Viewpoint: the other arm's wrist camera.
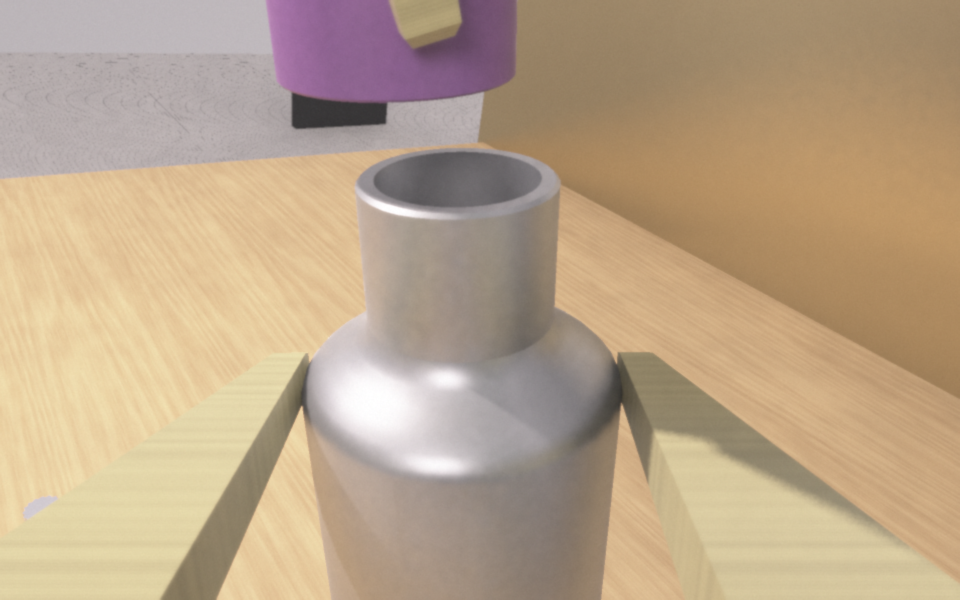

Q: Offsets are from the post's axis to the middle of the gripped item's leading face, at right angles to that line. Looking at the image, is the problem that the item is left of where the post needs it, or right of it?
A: It's left of it.
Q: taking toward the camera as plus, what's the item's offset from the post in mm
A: -6 mm
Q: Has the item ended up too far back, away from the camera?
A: Yes
